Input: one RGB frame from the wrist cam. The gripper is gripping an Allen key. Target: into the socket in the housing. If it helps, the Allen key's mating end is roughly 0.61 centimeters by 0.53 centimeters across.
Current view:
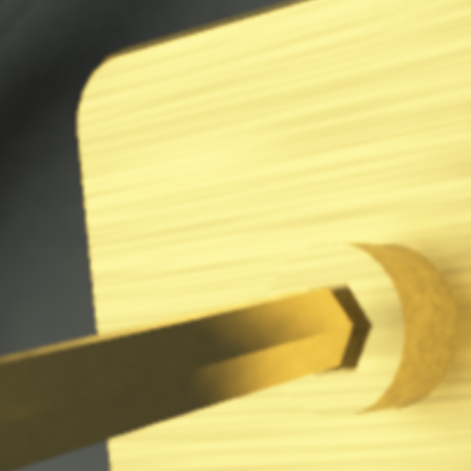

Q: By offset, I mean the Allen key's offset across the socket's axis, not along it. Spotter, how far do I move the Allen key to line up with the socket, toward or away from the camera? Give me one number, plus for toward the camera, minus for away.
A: -2.8 mm

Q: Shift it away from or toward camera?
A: Away

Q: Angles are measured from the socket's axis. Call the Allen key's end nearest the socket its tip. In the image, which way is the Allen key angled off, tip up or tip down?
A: Tip up
